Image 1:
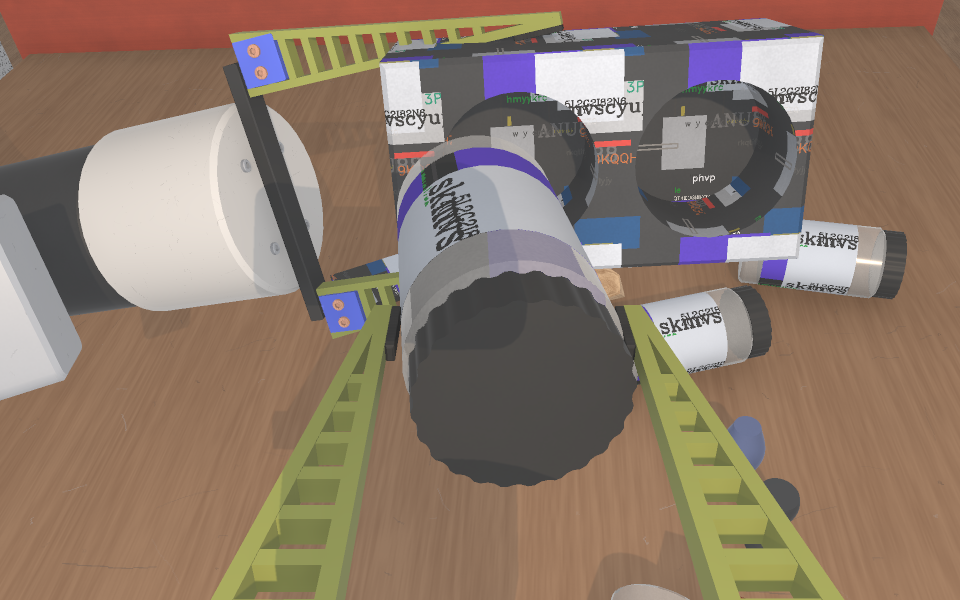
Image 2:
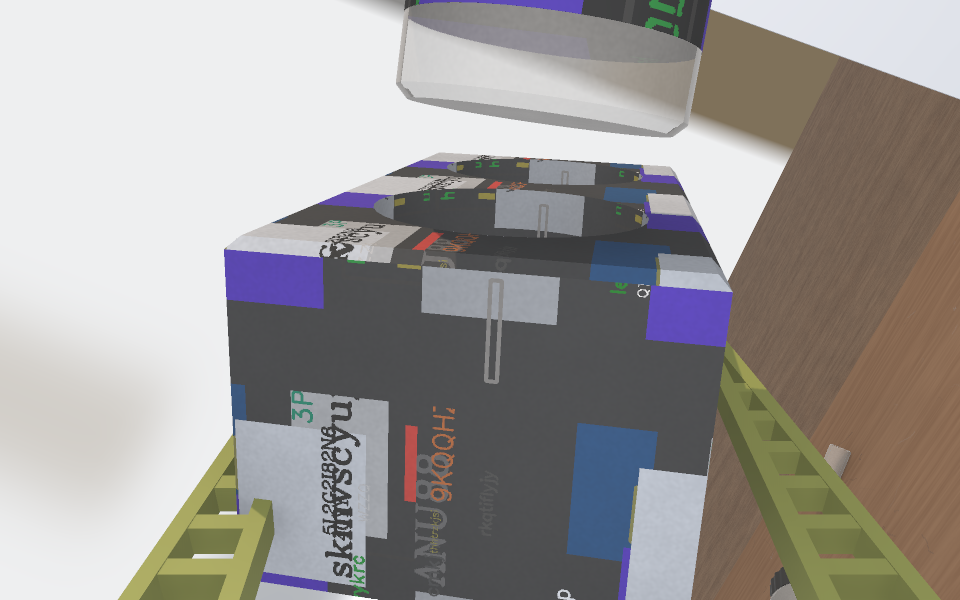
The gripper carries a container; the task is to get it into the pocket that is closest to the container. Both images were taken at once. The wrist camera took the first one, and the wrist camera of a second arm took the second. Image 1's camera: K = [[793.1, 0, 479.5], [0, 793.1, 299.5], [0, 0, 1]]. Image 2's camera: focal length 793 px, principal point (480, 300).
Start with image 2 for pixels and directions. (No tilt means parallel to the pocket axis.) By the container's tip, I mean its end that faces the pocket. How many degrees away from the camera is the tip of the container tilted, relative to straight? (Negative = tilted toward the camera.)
-6°
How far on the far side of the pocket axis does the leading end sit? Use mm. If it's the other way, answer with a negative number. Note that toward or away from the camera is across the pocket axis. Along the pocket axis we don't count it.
-14.8
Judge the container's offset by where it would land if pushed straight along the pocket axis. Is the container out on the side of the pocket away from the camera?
No
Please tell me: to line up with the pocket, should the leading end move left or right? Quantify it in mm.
Left, 4.0 mm
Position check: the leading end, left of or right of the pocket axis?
Right
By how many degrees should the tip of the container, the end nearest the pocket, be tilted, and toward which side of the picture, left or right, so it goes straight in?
5° to the right
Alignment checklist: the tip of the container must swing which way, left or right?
right
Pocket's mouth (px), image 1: (518, 172)
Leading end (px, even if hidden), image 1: (474, 209)
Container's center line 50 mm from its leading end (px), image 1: (494, 285)
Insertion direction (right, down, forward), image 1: [0.01, -0.42, 0.91]
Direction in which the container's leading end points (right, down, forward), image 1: [-0.11, -0.48, 0.87]
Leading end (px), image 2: (538, 118)
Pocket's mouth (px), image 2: (510, 209)
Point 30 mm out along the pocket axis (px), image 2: (519, 41)
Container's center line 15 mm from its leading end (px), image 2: (553, 23)
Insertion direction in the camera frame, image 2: [-0.04, 0.96, 0.28]
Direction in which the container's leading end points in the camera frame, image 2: [-0.14, 0.97, 0.19]
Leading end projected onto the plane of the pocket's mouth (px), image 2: (532, 224)
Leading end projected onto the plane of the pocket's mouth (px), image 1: (475, 192)
